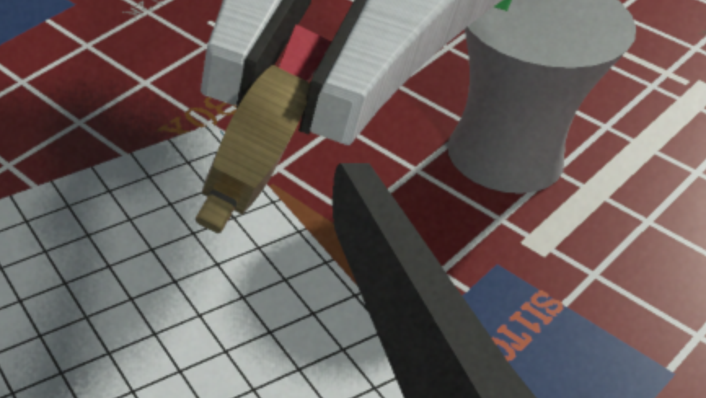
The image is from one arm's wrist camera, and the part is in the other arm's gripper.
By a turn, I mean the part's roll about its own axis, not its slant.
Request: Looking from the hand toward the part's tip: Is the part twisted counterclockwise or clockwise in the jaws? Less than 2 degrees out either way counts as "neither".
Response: Counterclockwise
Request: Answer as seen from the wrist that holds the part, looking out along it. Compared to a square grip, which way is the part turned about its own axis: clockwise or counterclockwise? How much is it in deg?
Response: Counterclockwise, 10 degrees
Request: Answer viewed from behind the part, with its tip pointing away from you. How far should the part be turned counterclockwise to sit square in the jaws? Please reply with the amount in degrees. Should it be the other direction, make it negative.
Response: -10
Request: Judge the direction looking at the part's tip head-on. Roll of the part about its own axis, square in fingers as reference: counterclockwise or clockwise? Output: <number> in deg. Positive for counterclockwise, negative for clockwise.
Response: -10
